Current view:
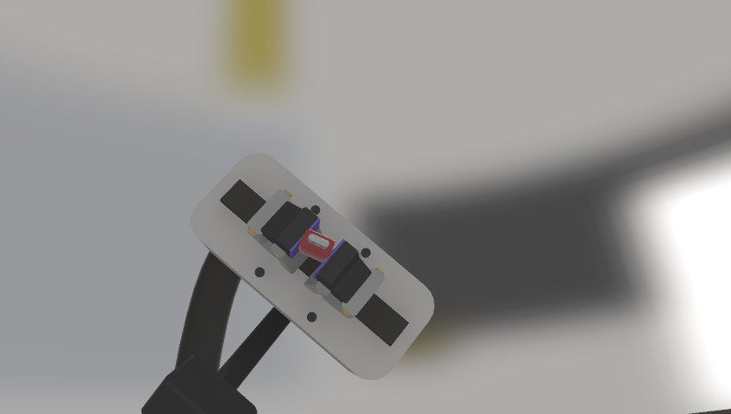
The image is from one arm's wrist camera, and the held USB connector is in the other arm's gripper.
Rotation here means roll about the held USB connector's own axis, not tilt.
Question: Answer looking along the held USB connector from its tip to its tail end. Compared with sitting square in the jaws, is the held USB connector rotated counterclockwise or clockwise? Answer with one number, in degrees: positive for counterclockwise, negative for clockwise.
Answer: 16
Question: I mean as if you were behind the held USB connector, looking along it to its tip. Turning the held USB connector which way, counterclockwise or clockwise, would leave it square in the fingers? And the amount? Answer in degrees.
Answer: 16° counterclockwise
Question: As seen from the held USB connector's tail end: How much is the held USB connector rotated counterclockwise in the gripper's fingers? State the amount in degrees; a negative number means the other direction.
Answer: -16
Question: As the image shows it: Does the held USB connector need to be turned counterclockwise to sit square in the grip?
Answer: No
